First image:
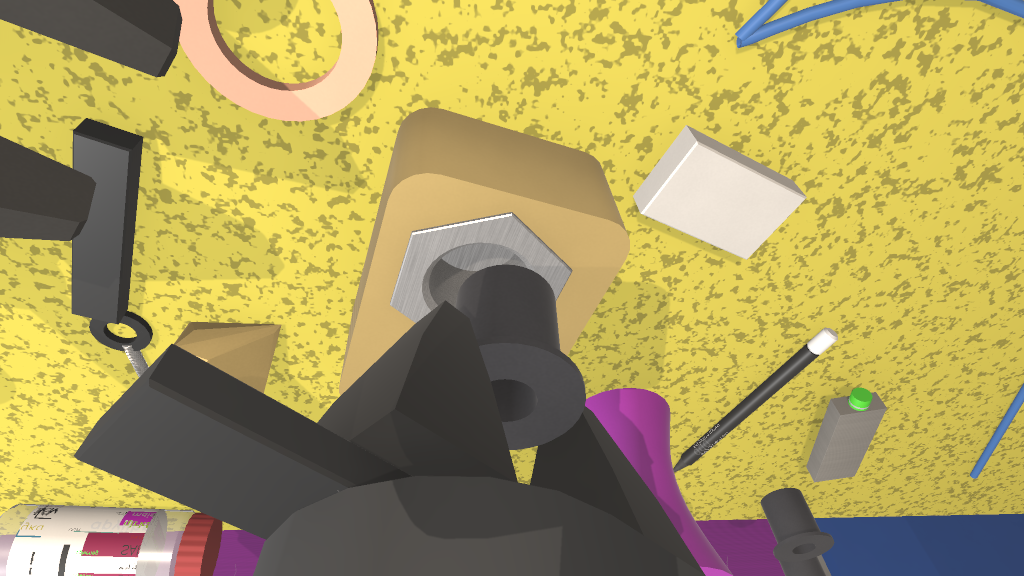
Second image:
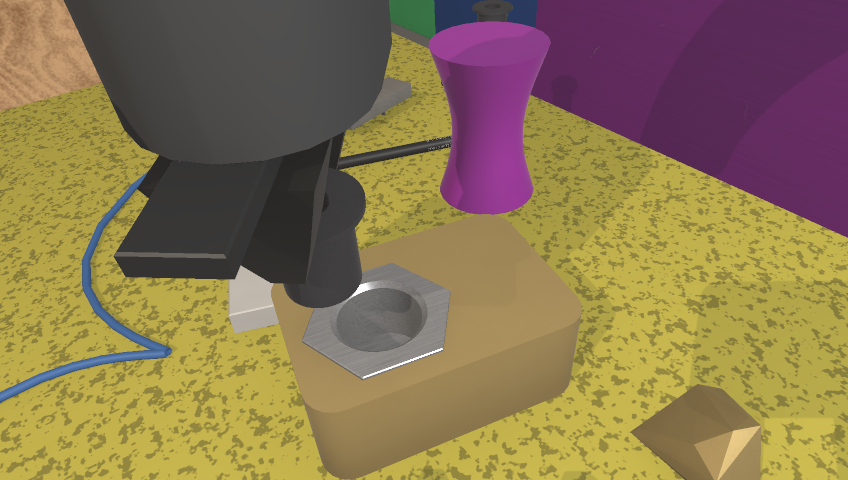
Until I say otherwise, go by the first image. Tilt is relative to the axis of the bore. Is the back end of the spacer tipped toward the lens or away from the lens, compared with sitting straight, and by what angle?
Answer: Toward the lens, 3°

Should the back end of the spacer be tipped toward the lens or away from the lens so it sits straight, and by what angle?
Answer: Away from the lens, 3°

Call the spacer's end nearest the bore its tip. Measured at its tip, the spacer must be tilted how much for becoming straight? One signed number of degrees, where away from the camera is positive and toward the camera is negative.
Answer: -3°

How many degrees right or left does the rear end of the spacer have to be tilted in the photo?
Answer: 4° right.

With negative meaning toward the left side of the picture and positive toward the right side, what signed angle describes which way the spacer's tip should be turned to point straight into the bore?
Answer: -4°

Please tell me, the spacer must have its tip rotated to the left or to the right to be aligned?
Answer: To the left.

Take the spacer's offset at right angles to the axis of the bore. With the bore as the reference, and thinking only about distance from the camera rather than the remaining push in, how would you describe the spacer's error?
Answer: Closer to the camera than the target

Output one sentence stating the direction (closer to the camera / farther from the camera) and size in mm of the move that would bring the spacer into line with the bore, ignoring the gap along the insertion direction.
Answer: Move it 15 mm farther from the camera.

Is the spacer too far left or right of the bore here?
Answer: right

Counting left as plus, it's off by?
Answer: -7 mm
